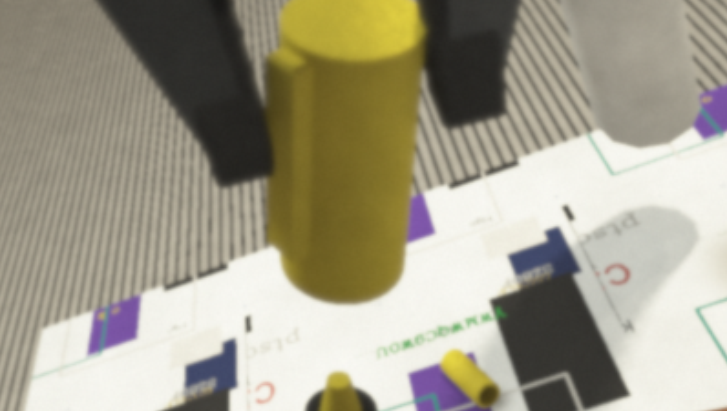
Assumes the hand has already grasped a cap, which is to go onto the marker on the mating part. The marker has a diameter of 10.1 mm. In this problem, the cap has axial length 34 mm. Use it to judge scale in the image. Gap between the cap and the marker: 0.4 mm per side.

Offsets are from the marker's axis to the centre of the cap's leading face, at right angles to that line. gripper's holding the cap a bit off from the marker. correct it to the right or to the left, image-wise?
to the left

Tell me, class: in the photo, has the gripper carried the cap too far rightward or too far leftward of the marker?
It has carried it too far rightward.

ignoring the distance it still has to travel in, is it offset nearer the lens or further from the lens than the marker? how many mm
further from the lens, 3 mm

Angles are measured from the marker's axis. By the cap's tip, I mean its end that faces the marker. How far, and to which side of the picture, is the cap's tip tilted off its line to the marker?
5° to the left

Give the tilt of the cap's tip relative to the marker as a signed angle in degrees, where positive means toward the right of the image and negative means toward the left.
-5°

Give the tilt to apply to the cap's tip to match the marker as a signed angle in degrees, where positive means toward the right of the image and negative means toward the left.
+5°

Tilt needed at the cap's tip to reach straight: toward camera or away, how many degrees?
Toward, 9°
